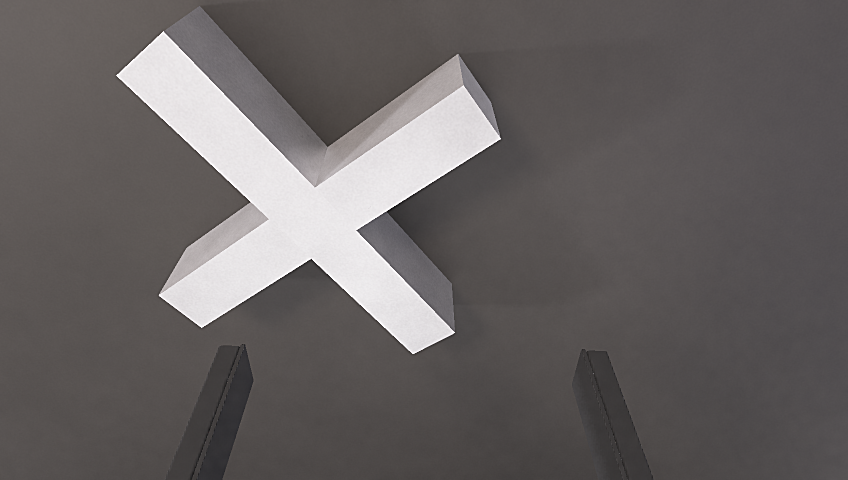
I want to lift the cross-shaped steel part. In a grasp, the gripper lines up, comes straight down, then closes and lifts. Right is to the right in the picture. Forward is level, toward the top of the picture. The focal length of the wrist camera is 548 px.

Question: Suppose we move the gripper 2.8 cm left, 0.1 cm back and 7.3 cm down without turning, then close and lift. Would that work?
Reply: Yes
